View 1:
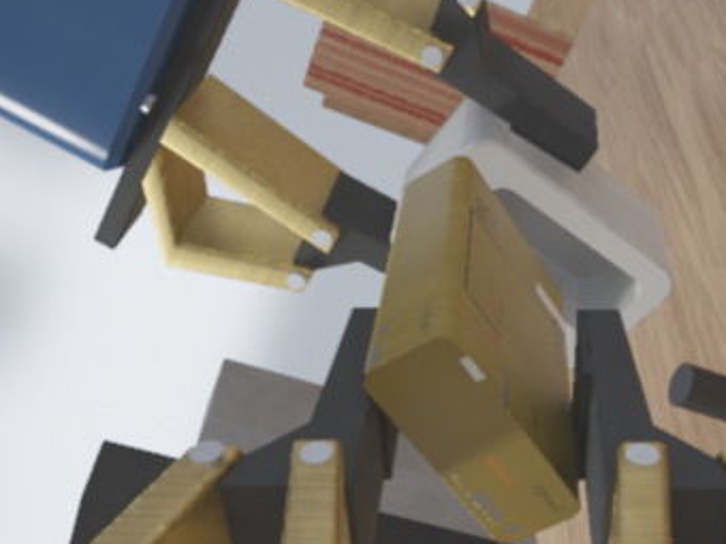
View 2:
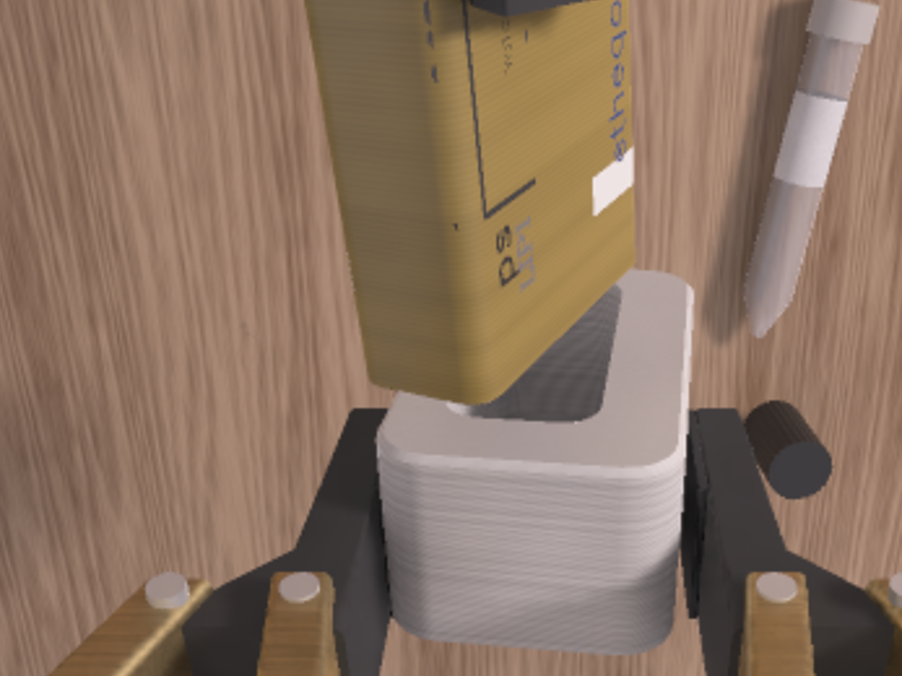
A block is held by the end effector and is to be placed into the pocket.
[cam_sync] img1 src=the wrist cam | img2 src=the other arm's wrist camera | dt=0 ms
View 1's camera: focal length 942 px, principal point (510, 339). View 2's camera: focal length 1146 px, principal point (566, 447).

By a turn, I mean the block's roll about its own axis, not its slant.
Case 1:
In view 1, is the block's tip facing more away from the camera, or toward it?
Away
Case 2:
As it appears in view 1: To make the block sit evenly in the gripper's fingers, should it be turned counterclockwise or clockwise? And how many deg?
32 deg clockwise
